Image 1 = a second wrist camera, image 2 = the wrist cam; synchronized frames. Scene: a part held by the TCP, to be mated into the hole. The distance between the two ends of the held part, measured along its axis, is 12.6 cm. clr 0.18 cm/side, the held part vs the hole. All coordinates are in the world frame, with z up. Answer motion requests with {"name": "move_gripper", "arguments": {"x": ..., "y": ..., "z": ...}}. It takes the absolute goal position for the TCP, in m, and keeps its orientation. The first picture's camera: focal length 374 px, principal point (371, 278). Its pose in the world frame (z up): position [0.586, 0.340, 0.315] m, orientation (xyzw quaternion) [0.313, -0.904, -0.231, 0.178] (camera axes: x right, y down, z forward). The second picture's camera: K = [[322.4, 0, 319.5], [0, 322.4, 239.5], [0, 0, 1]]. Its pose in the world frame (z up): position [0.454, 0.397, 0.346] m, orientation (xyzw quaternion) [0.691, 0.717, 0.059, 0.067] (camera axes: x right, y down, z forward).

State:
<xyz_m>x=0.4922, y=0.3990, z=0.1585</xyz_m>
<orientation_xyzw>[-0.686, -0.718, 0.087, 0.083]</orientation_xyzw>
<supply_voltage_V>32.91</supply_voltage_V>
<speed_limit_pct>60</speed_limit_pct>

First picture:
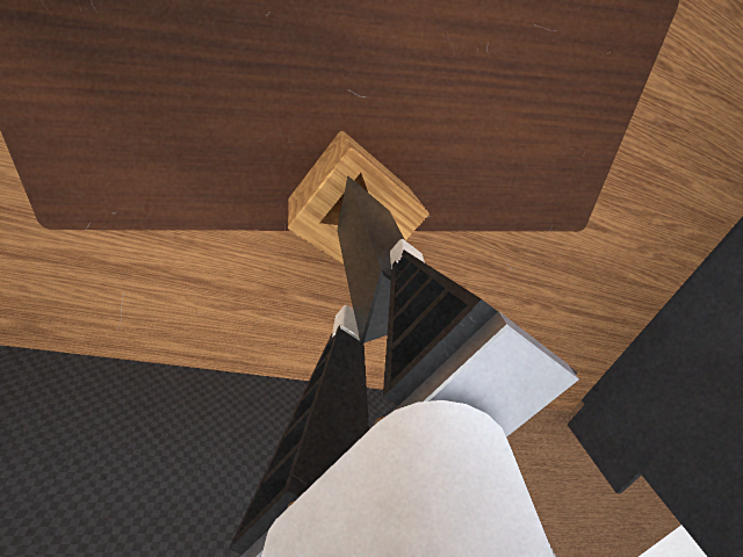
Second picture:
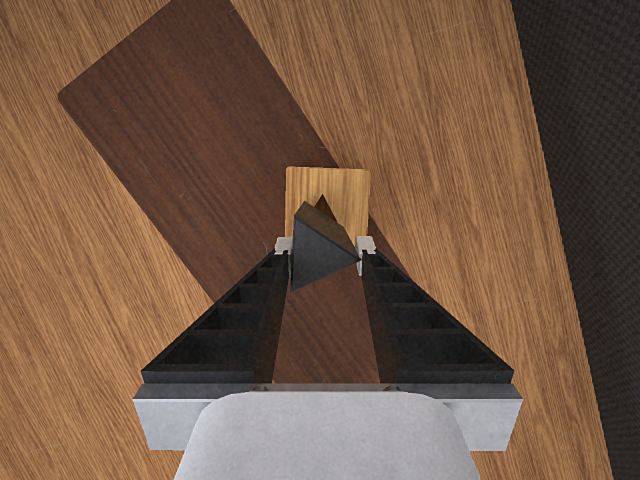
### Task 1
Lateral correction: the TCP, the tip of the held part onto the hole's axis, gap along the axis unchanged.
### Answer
{"name": "move_gripper", "arguments": {"x": 0.4921, "y": 0.4033, "z": 0.1585}}
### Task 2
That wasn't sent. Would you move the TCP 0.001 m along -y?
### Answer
{"name": "move_gripper", "arguments": {"x": 0.4922, "y": 0.3980, "z": 0.1585}}
